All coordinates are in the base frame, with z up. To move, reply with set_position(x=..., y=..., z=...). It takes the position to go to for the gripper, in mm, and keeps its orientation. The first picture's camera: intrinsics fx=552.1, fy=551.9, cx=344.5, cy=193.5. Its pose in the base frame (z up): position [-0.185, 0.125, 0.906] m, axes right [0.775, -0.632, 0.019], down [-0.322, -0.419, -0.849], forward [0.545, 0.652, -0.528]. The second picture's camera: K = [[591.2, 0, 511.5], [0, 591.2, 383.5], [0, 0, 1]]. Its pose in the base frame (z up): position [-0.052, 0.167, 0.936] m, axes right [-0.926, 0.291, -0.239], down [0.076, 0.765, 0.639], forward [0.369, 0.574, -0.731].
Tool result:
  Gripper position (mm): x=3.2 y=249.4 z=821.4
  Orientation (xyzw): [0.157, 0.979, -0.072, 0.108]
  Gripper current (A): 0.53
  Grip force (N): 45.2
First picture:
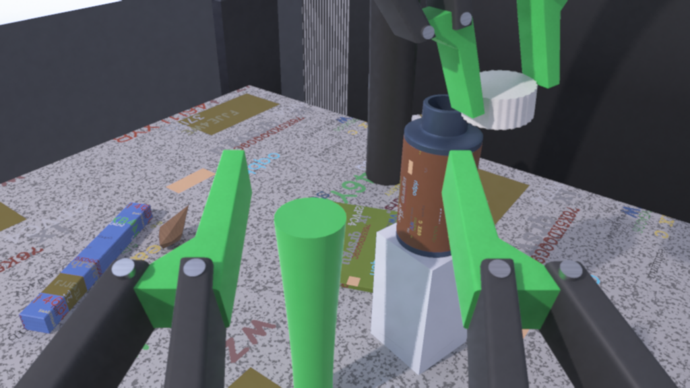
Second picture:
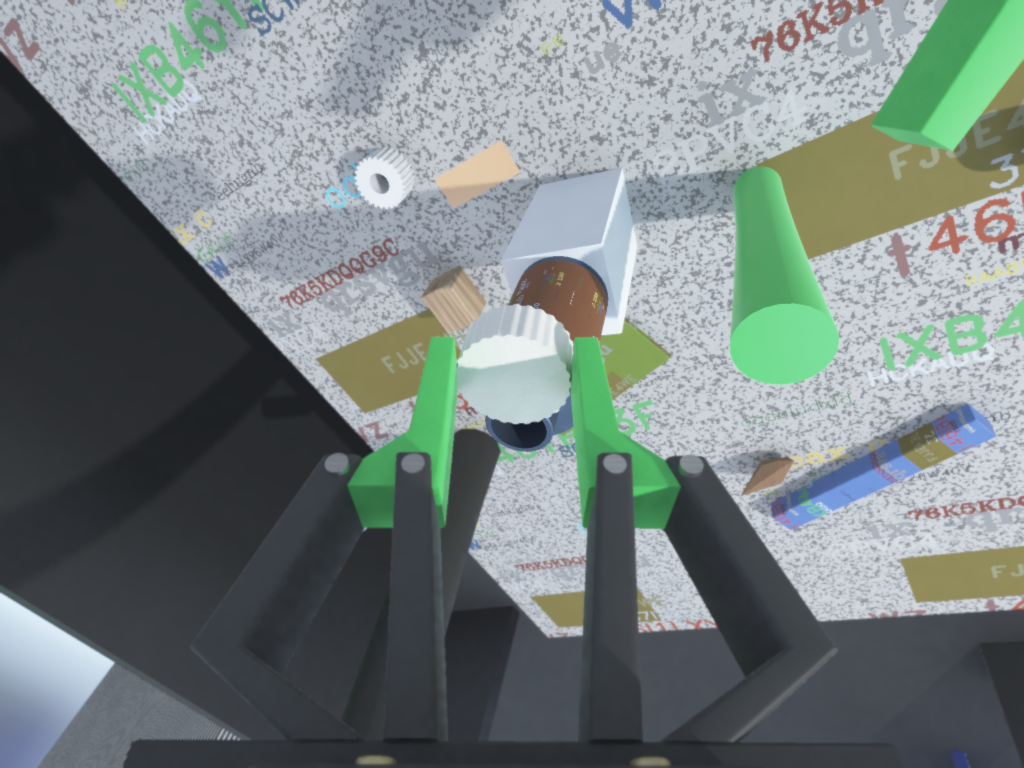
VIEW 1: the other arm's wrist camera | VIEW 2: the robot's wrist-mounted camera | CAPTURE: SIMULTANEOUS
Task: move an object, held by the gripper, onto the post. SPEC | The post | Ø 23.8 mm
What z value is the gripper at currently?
821.4 mm

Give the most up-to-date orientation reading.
[0.157, 0.979, -0.072, 0.108]
